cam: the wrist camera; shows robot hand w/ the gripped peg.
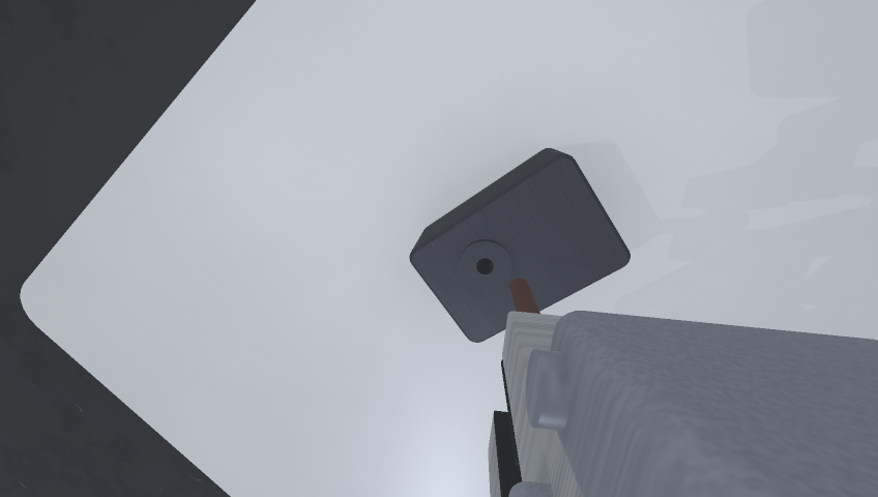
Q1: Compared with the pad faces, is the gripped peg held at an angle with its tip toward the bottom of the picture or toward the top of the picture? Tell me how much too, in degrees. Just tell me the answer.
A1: 0°
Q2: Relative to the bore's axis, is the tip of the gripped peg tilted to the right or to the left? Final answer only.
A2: Left
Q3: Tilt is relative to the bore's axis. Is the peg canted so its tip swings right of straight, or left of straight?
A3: Left
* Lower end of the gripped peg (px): (519, 286)
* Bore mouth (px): (485, 266)
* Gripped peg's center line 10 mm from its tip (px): (524, 302)
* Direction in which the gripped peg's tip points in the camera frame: [0.07, -0.30, 0.95]
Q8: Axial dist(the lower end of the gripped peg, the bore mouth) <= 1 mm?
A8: No
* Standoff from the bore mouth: 14.4 mm
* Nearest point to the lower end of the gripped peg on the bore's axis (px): (484, 285)
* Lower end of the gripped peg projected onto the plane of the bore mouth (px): (515, 267)
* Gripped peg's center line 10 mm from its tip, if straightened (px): (522, 303)
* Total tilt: 3°
